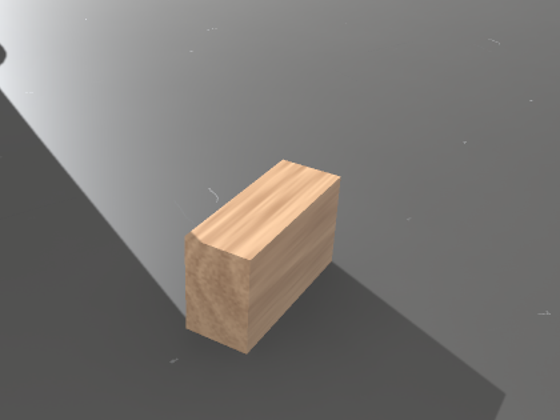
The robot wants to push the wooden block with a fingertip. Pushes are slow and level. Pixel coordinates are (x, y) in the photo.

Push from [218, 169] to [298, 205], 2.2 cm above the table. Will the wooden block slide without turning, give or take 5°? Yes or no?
No
